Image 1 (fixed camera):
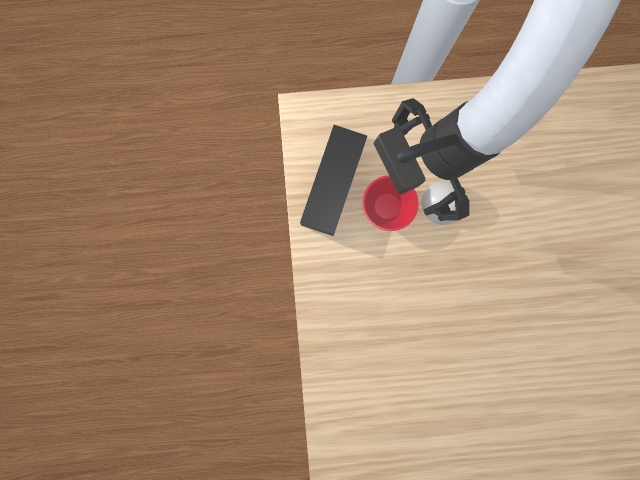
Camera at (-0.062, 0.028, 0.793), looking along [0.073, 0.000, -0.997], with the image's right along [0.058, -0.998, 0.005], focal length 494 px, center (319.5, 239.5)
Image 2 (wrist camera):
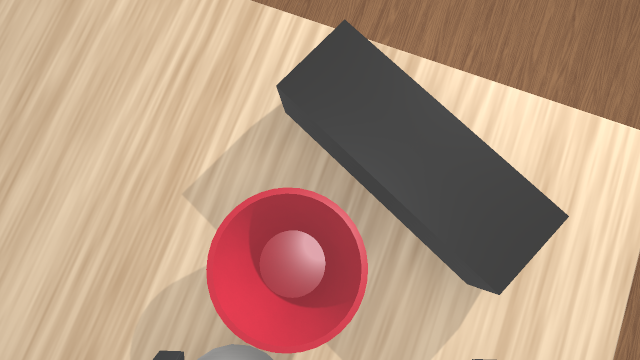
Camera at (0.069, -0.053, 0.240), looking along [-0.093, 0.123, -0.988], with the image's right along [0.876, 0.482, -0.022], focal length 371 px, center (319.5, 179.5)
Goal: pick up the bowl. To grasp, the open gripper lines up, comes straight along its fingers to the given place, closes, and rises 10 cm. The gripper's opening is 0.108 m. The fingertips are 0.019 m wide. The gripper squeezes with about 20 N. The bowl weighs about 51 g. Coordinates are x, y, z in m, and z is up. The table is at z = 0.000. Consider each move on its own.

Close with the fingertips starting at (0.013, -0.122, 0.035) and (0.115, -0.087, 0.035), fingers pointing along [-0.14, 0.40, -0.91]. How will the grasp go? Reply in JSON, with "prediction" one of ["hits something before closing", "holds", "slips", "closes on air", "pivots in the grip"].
{"prediction": "slips"}

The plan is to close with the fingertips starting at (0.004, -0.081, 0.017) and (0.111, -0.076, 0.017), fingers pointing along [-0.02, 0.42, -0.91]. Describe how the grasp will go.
It's held firmly, and lifts cleanly.

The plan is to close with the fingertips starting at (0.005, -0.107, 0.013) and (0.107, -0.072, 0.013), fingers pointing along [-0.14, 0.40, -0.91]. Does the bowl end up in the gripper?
Yes

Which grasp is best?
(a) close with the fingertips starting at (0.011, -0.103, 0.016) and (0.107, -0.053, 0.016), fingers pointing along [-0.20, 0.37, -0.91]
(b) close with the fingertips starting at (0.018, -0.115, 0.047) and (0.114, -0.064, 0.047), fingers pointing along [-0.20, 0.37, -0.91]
(a)

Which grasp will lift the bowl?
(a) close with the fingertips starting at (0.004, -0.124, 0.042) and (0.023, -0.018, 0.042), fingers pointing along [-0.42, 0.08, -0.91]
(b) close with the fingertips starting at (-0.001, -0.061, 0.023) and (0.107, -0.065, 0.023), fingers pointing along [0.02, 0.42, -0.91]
(b)
